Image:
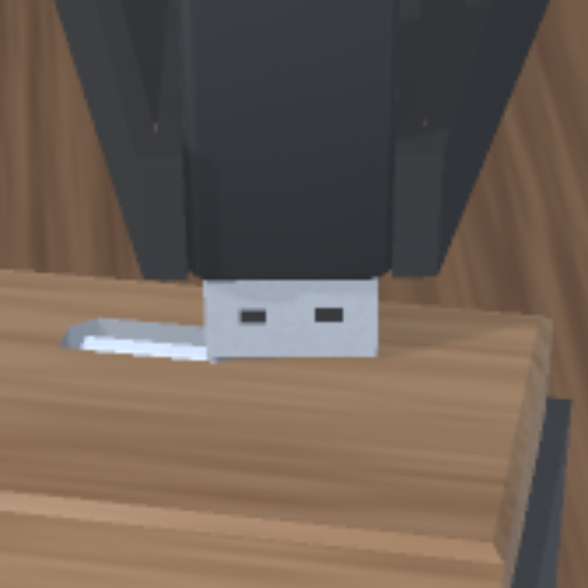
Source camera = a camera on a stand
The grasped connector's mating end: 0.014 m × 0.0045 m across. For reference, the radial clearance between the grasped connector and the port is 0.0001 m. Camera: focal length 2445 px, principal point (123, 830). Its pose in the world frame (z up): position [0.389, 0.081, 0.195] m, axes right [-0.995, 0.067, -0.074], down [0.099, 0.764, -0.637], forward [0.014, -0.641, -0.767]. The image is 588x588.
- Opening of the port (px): (148, 338)
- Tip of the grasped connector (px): (291, 343)
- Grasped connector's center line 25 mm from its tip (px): (289, 67)
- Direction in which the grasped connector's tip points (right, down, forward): [0.06, 0.69, 0.72]
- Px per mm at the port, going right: 12.0
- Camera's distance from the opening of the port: 20.9 cm
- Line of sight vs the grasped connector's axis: 55.0 degrees
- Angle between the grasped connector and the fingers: 90.0 degrees
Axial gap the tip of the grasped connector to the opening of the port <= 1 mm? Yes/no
Yes
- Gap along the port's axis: 0.2 mm
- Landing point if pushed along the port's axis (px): (291, 345)
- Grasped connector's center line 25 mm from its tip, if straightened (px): (289, 67)
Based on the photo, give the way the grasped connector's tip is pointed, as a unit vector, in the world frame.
[0.02, 0.07, -1.00]
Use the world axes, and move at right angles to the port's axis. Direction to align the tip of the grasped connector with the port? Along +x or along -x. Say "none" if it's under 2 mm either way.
+x
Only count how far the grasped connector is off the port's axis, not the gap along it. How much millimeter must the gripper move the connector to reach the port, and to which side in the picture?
11.9 mm to the left
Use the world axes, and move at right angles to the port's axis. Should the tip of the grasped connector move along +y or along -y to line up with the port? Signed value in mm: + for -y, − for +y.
+2.6
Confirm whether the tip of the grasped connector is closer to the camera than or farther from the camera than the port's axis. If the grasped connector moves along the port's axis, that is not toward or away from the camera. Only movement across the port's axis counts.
Closer
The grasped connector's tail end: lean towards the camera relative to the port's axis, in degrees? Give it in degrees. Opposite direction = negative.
0.0
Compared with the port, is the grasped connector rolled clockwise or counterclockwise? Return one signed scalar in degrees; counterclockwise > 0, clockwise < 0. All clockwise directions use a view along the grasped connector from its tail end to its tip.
+9.6
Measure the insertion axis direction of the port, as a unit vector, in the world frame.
[0.02, 0.07, -1.00]
